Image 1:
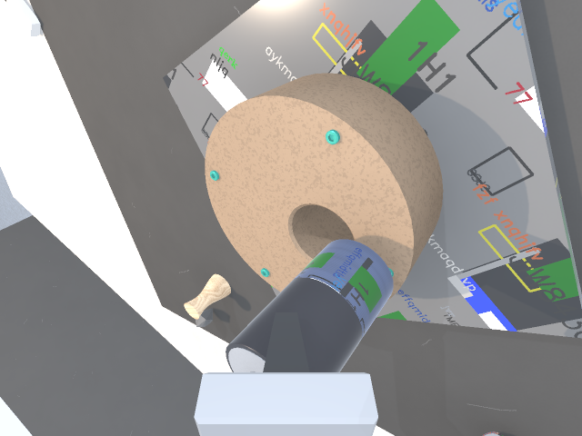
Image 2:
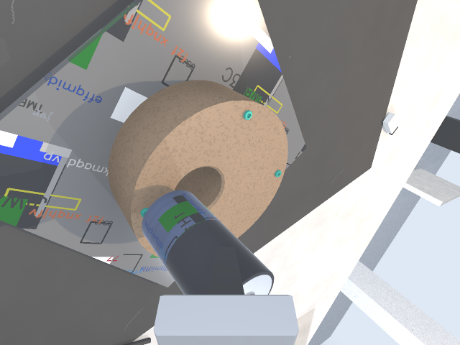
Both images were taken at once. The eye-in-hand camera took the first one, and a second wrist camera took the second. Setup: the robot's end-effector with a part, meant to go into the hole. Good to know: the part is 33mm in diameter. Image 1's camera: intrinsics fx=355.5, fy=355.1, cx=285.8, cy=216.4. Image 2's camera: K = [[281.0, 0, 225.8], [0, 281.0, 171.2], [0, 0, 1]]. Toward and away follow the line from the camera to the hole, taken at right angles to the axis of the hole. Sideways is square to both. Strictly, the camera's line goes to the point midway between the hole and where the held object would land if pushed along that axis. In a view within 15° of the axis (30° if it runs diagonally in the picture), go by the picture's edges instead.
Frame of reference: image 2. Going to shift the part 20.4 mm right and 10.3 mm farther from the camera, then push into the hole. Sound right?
Not yet. Tilt the part's rear end 2 degrees left, pivoting on its leading end. Then make that move, and guide it straight in.

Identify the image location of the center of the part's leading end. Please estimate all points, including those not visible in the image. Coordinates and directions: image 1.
[356, 272]

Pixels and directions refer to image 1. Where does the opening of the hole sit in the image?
[320, 238]

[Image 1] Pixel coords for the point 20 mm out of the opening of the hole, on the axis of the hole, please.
[296, 263]

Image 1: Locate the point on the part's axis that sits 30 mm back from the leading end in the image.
[317, 319]

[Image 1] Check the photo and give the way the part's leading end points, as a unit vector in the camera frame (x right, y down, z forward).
[0.60, -0.48, 0.64]

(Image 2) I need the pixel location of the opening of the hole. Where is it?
[199, 192]

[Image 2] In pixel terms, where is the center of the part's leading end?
[171, 216]

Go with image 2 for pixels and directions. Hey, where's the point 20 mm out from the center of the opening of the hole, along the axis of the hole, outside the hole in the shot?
[218, 212]

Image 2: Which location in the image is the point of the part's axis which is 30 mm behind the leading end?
[201, 253]

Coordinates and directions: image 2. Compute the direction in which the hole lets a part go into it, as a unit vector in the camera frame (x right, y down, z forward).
[-0.57, -0.49, 0.66]

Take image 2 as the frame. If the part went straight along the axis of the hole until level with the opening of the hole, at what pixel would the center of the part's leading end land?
[163, 206]

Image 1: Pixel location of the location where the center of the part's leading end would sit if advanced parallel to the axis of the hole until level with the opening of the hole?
[365, 259]
